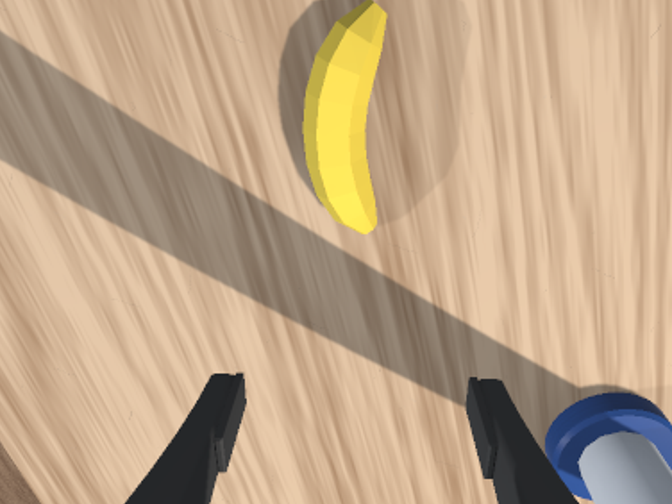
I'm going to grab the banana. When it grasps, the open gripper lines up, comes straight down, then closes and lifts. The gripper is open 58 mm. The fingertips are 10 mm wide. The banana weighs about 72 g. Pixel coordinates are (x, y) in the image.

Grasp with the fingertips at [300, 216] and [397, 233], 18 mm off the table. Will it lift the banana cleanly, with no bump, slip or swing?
No.
